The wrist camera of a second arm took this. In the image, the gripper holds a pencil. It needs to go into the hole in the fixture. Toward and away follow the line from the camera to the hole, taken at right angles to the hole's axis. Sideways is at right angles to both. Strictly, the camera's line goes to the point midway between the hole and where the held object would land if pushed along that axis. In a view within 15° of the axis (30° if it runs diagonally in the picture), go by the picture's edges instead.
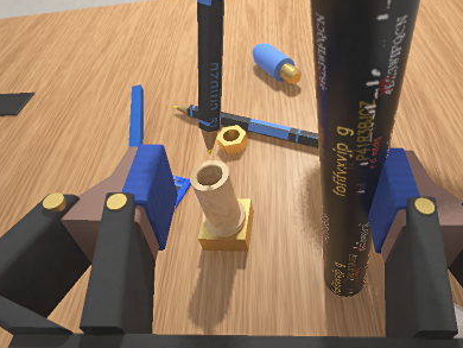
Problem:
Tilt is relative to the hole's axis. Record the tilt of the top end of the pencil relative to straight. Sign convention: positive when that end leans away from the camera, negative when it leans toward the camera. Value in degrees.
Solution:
5°
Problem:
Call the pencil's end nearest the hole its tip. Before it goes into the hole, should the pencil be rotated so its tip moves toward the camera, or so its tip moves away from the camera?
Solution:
It should be rotated so its tip moves away from the camera.
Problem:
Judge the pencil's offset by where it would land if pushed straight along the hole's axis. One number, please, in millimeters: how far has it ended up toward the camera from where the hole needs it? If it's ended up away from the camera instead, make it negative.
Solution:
-1.7 mm
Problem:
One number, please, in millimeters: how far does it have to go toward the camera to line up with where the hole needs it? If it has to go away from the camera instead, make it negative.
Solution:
+1.7 mm
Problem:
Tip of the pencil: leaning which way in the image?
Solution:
Left
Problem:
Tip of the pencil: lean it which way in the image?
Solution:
Right
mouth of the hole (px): (209, 174)
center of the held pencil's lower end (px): (209, 154)
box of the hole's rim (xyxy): [196, 165, 222, 185]
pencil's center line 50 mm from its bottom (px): (210, 35)
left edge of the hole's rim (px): (196, 179)
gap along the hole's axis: 9.7 mm
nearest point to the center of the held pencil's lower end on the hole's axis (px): (203, 159)
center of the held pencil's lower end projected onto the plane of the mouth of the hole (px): (214, 169)
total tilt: 16°
